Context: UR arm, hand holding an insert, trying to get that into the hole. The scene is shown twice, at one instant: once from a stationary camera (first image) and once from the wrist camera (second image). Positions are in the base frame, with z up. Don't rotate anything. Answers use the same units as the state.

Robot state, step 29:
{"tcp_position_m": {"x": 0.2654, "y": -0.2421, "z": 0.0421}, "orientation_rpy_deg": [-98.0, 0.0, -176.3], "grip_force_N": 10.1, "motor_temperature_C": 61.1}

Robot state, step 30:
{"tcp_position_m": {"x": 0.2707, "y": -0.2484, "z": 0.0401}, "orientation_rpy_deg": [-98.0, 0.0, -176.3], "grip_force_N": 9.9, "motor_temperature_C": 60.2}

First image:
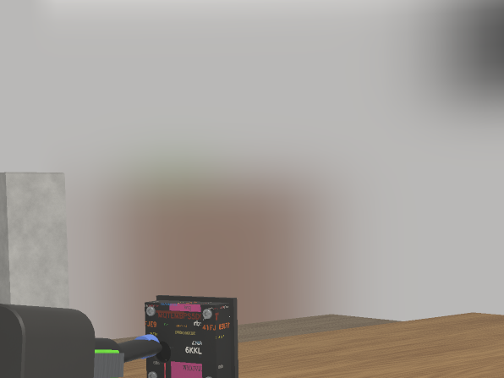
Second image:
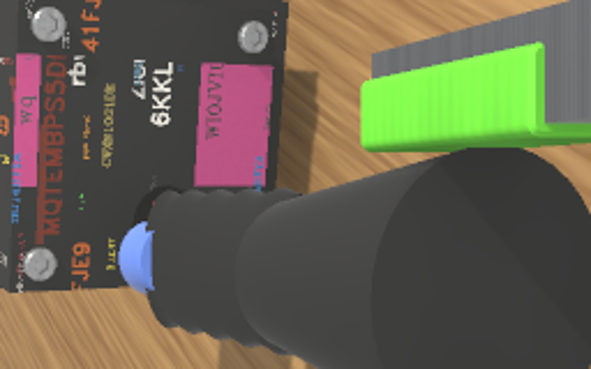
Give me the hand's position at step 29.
{"x": 0.2654, "y": -0.2421, "z": 0.0421}

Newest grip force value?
9.9 N
